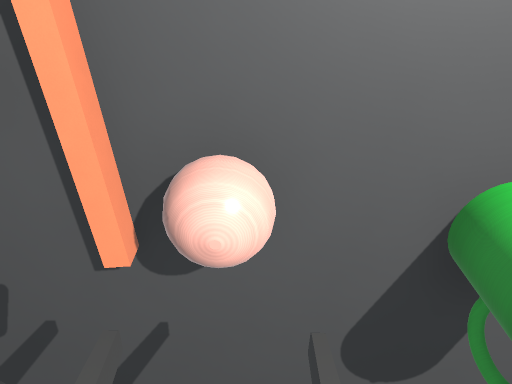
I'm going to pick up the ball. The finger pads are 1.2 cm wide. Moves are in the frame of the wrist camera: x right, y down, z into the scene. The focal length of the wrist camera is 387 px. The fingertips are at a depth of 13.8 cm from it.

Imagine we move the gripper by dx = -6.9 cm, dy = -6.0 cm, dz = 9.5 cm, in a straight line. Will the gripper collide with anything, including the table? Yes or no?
Yes

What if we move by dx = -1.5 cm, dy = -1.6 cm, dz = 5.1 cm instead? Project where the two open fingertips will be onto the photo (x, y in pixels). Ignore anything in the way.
[127, 267] and [264, 269]

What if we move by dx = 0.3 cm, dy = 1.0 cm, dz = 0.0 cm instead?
[128, 368] and [316, 370]

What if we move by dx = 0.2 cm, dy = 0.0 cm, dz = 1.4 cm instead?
[137, 325] and [308, 328]

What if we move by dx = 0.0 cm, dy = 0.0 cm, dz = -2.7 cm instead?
[87, 375] and [322, 378]

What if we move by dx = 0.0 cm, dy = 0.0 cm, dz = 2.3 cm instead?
[140, 317] and [301, 320]

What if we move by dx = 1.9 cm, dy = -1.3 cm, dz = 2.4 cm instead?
[187, 286] and [346, 289]
